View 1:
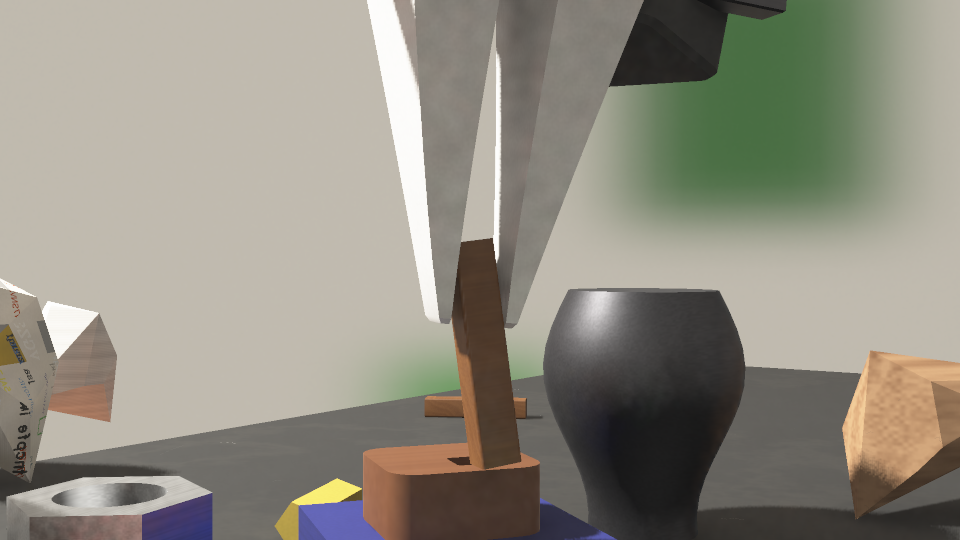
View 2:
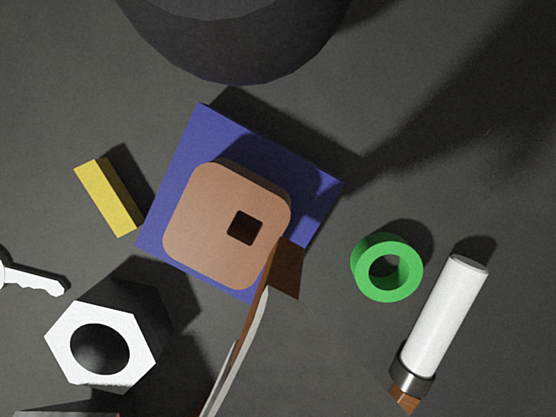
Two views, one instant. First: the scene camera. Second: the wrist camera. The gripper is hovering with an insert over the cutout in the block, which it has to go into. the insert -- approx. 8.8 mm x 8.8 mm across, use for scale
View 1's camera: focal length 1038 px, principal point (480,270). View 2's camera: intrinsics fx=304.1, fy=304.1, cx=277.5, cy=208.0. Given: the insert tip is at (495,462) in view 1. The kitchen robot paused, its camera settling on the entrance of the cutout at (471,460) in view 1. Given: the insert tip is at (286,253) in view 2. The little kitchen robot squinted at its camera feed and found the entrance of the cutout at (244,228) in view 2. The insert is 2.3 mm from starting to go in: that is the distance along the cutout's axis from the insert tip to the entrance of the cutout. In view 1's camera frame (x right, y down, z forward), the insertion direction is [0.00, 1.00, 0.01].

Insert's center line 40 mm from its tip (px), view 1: (471,272)
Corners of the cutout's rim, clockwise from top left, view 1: (445,458), (483,455), (497,462), (458,465)
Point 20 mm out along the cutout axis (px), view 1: (471,370)
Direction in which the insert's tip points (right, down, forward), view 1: [0.13, 0.99, 0.03]
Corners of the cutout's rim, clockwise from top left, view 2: (238,209), (264,223), (250,247), (225,233)
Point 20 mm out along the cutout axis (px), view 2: (231,253)
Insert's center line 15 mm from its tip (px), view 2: (279,280)
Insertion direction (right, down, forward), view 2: [0.06, -0.25, 0.97]
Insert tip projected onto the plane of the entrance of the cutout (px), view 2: (286,250)
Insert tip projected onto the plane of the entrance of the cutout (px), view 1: (495,473)

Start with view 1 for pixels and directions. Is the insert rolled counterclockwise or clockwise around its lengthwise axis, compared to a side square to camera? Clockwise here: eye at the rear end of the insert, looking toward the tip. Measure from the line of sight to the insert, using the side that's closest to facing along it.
Counterclockwise

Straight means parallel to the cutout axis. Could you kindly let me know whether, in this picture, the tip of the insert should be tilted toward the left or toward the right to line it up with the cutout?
The tip should be tilted toward the left.

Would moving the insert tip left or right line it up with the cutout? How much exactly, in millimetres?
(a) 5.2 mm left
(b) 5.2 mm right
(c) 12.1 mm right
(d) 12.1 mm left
a

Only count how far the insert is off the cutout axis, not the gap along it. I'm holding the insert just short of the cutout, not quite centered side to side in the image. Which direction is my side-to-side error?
Rightward.

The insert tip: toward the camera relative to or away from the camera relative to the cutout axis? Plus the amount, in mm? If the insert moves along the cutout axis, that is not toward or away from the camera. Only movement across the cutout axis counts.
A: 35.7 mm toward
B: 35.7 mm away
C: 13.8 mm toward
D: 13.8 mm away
C

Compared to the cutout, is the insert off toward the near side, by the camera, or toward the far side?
Toward the near side, 13.8 mm.

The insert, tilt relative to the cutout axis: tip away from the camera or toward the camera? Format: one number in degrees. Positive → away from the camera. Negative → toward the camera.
+1

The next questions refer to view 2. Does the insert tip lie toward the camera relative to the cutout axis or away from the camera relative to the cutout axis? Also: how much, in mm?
Away, 3.3 mm
